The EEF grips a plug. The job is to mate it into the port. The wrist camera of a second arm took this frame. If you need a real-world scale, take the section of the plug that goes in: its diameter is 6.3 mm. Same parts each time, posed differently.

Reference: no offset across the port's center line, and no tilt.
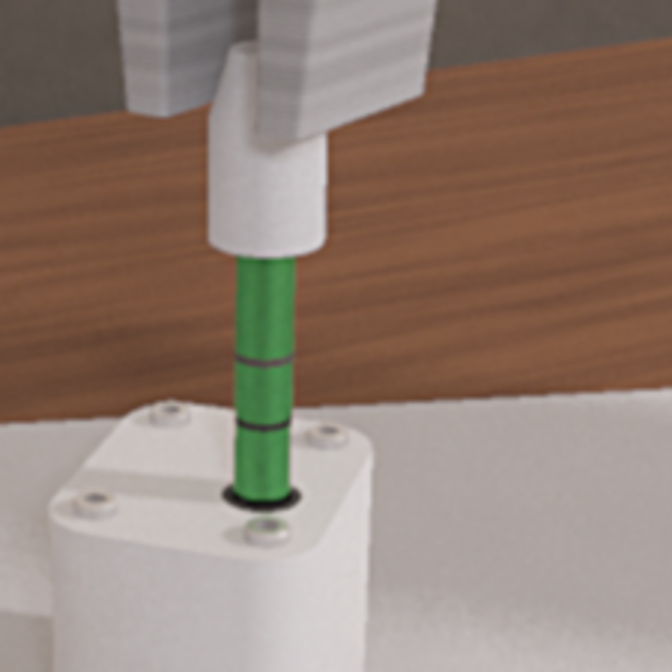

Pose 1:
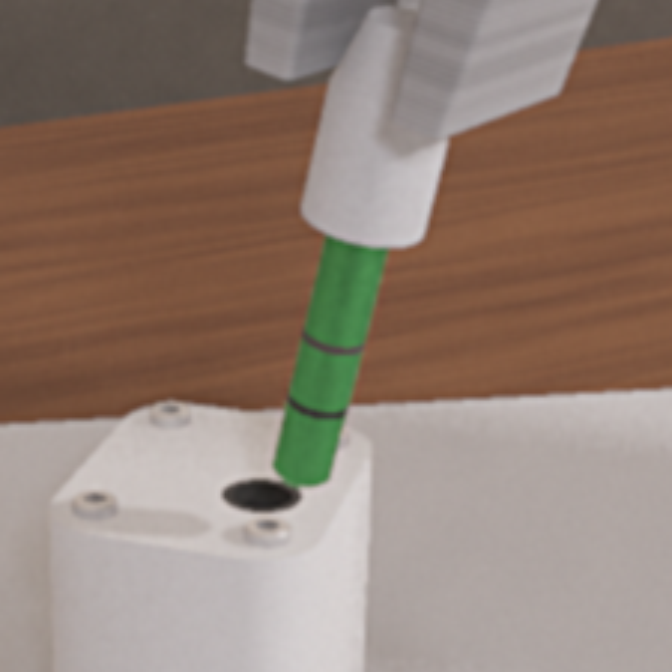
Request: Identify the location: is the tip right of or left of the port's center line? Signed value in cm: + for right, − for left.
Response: 0.40
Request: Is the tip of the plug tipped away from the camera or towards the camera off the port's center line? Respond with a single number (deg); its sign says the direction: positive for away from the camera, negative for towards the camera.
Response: 5.7
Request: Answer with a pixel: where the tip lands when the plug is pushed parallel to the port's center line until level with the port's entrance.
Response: [298, 534]

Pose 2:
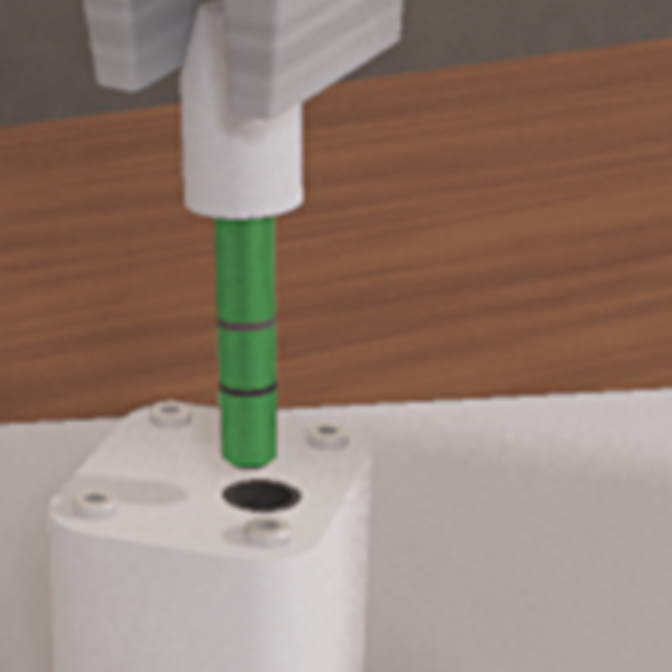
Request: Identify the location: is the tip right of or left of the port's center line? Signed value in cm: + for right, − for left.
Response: -0.14
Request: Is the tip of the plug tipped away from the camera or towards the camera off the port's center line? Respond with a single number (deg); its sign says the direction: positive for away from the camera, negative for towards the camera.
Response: -0.1
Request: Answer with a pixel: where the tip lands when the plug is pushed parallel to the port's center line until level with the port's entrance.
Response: [249, 502]

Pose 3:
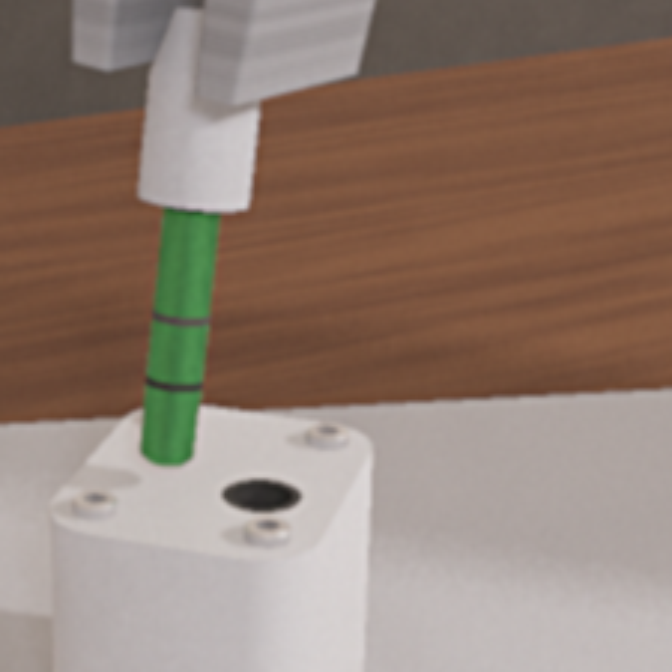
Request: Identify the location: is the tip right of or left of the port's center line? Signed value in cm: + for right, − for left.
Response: -1.07
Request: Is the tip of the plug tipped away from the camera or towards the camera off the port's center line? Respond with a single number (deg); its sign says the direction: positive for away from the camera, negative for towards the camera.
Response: -7.8
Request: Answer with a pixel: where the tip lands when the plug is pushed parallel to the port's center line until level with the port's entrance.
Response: [165, 485]

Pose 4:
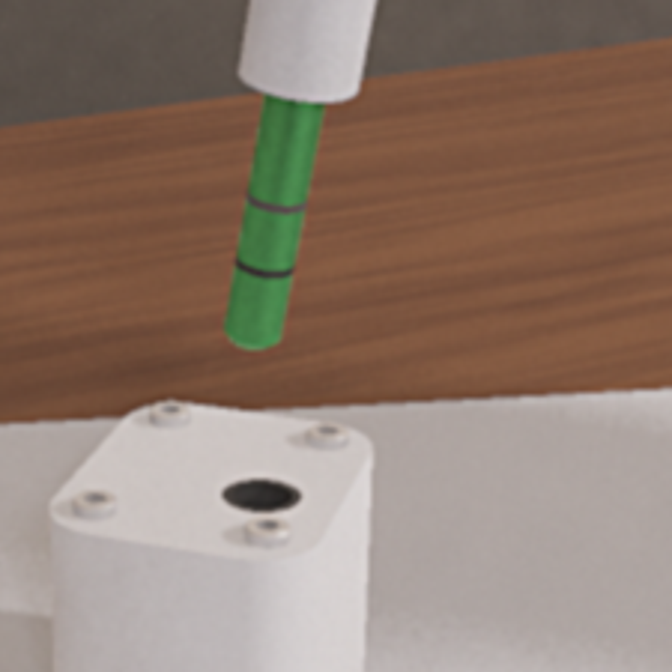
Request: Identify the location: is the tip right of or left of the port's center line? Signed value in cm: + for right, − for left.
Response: -0.15
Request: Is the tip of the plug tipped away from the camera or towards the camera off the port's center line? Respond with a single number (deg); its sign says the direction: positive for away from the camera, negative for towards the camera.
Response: 5.8
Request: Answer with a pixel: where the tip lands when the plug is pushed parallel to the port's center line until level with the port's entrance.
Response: [248, 490]

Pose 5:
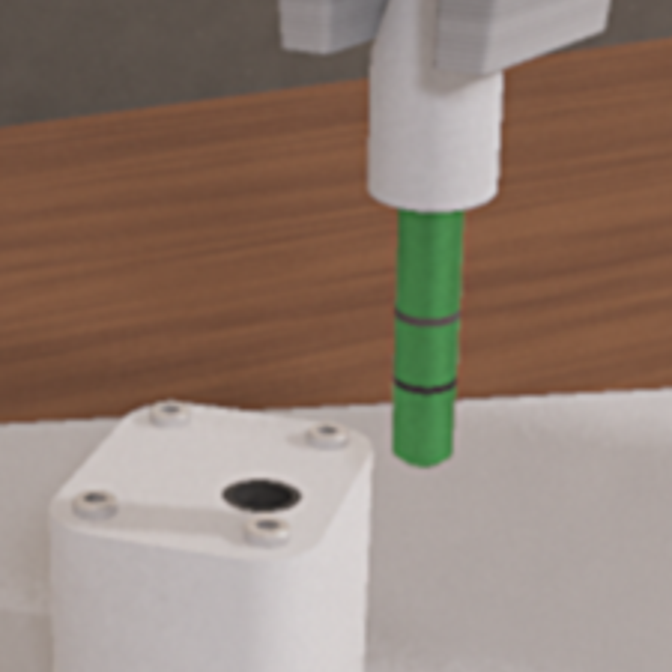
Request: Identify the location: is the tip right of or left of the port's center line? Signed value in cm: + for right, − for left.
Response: 1.68
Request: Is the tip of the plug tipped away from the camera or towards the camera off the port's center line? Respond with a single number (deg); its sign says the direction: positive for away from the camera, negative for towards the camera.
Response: 4.9
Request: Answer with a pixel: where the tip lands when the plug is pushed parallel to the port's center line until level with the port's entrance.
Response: [417, 540]
